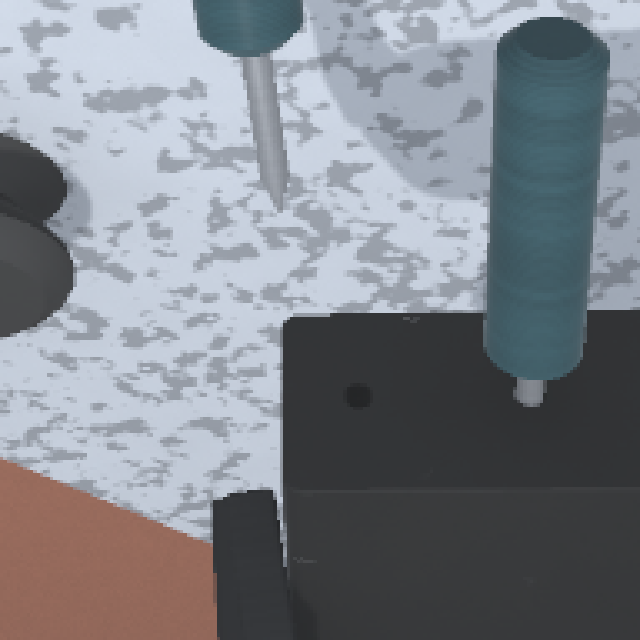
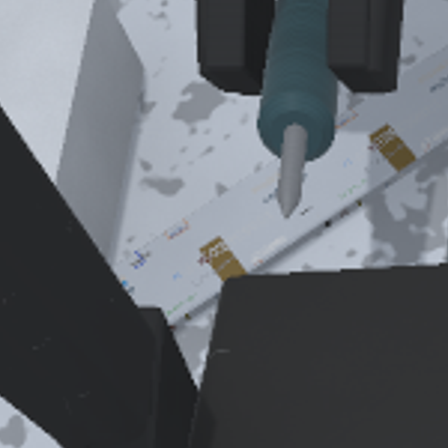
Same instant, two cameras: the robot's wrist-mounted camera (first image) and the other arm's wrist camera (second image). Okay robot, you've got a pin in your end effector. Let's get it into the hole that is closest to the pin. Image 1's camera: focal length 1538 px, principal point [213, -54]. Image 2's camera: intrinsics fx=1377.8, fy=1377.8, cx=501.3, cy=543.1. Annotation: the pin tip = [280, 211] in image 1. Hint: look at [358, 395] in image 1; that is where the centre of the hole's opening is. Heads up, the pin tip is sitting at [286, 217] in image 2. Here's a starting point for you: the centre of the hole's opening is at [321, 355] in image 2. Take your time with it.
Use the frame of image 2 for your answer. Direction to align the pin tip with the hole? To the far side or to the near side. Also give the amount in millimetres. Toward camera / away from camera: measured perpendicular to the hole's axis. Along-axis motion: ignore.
near side, 4.9 mm
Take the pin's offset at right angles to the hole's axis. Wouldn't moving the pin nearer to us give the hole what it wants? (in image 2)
Yes
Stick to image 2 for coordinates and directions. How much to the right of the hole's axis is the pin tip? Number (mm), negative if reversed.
-7.7
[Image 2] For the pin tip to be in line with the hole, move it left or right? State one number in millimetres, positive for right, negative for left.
+7.7
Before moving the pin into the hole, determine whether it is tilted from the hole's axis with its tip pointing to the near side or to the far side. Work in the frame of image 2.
near side
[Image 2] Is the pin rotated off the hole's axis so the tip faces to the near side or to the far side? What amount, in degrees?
near side, 9 degrees
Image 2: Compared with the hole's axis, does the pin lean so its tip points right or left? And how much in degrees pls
right, 2 degrees
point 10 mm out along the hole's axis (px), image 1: [357, 340]
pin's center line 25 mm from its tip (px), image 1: [251, 27]
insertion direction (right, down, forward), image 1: [0.06, 0.85, 0.53]
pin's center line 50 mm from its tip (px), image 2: [304, 54]
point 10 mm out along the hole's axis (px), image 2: [329, 300]
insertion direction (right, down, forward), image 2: [-0.03, 0.81, -0.59]
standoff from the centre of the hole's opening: 29.6 mm
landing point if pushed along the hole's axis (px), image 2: [258, 369]
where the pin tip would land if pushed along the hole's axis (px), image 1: [289, 384]
